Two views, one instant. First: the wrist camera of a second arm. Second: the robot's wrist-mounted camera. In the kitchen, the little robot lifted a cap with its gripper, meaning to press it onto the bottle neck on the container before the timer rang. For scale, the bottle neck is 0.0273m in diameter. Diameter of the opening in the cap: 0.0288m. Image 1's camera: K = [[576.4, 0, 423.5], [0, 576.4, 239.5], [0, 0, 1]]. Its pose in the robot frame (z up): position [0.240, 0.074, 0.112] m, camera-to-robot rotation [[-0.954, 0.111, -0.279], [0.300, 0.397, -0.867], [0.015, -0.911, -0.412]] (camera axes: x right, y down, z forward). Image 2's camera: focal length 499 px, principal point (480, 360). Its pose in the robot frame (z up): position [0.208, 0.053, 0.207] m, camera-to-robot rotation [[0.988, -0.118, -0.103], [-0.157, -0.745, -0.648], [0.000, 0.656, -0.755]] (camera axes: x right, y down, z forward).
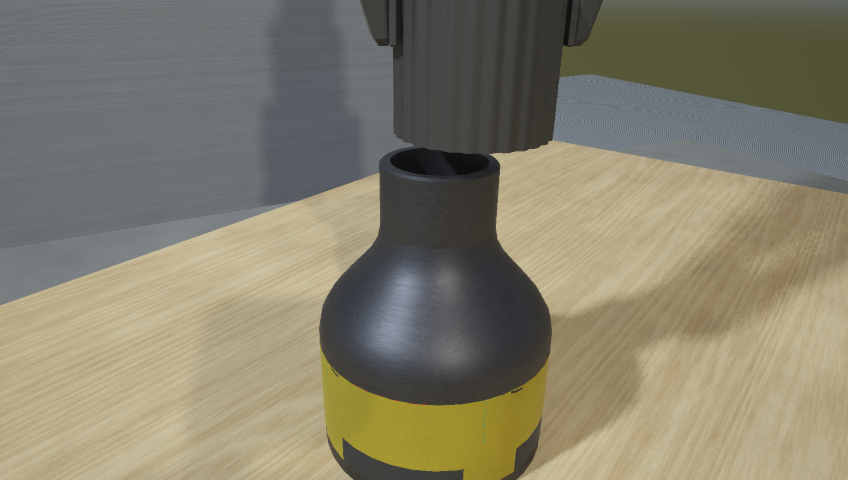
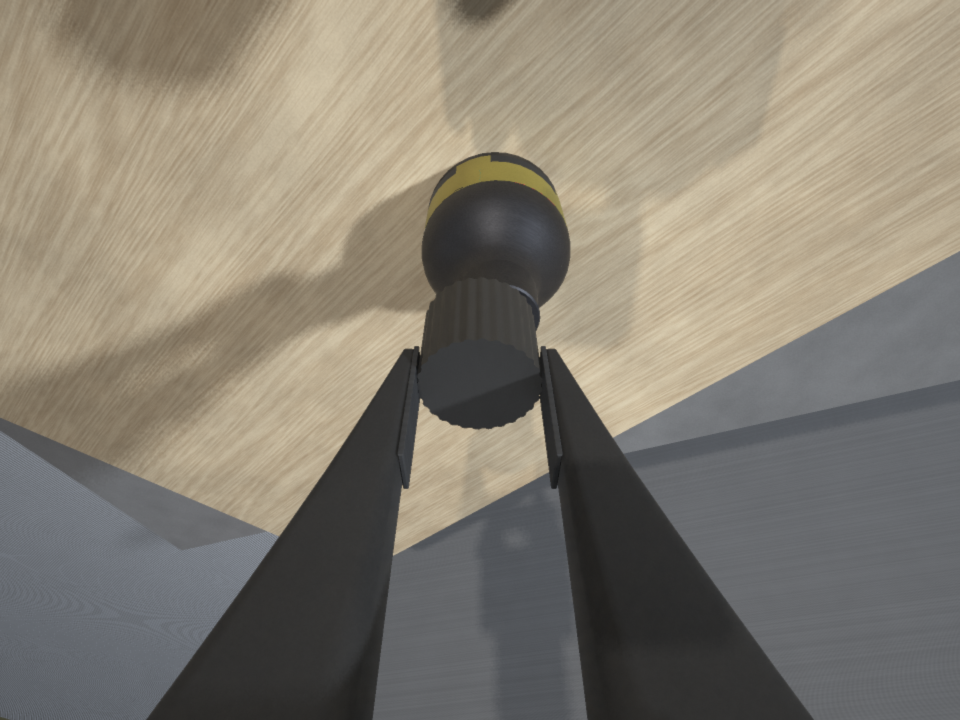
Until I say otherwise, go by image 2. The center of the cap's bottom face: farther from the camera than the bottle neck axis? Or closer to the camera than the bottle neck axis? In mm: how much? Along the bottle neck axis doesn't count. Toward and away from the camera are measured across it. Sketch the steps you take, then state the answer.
Image 2: leading end at (479, 324), bottle neck at (499, 320)
Image 1: leading end at (472, 132), bottle neck at (439, 160)
Let g be the gap along the axis, d the offset away from image 2's camera, and s the offset to the right in image 2
s ≈ -6.3 mm
In image 2 it looks 0.9 mm out along the axis: 0.59 g + 0.8 d + 0.03 s = 0.9
In image 1 it looks 6.2 mm out along the axis: 0.96 g + 0.28 d - 0.06 s = 6.2
Solving: g = 7.2 mm, d = -4.0 mm
Final answer: Closer, 4.0 mm

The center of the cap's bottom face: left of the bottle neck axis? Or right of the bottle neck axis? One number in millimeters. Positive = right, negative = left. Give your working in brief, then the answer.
Leading end at (479, 324), bottle neck at (499, 320)
Gap along the axis ≈ 7.2 mm
Pushed straight on, it lands at (479, 310)
Its miss has a component of 19.1 px left
Scale that way ≈ 3.06 px/mm
Offset = 19.1 / 3.06 = 6.2 mm
Final answer: -6.2
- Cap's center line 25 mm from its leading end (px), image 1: (478, 7)
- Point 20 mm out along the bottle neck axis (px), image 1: (442, 68)
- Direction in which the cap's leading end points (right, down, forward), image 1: [-0.01, 0.91, 0.41]
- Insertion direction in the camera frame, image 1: [-0.01, 0.91, 0.41]
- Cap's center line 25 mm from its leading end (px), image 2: (479, 378)
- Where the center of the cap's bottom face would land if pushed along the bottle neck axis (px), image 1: (471, 164)

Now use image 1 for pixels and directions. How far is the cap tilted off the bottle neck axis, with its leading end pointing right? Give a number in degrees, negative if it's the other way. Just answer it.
0
